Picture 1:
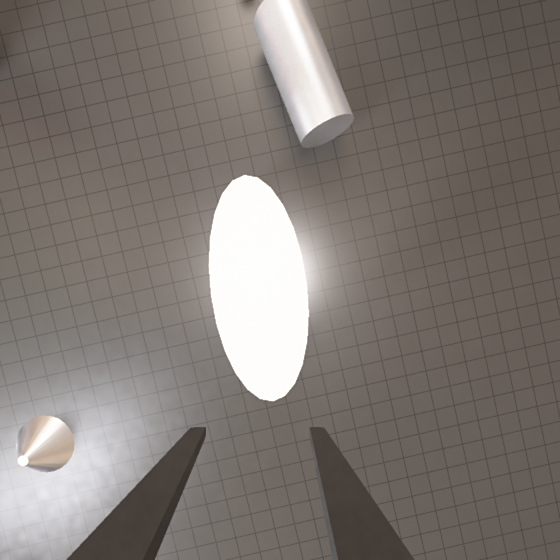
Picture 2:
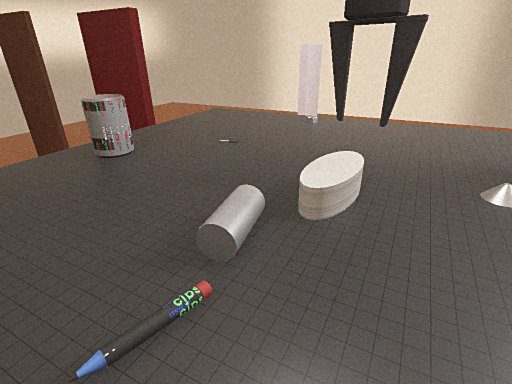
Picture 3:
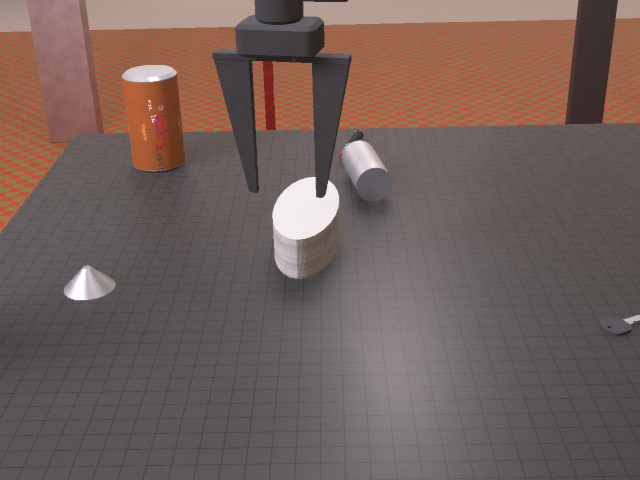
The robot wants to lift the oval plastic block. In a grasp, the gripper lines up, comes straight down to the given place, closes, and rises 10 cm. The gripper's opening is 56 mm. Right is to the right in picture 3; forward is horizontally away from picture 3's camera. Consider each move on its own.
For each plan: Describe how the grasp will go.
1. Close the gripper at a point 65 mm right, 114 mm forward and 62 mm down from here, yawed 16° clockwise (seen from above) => A finger hits the oval plastic block on the way in.
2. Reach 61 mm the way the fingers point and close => It slips out as the fingers close.
